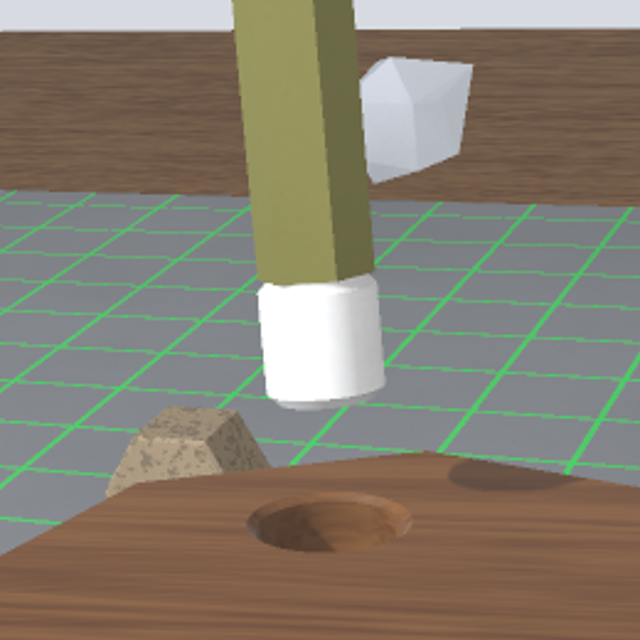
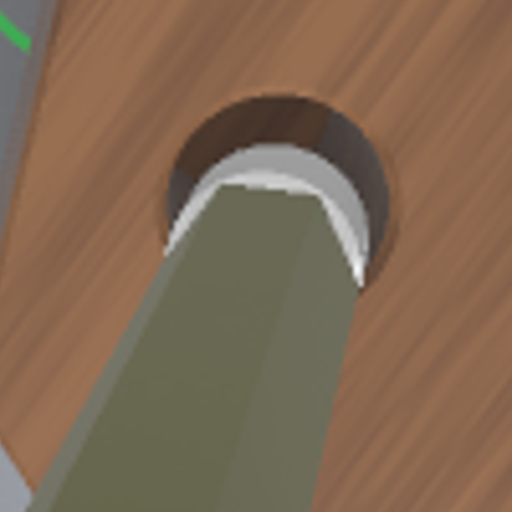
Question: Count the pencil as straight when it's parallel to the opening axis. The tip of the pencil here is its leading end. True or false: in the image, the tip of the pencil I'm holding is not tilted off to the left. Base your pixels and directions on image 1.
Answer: True
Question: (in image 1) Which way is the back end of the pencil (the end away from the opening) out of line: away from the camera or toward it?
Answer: Away from the camera
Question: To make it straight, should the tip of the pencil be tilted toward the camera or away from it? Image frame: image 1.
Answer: The tip should be tilted 8° away from the camera.
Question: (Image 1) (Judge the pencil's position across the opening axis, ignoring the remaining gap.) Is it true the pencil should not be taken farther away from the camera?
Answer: Yes
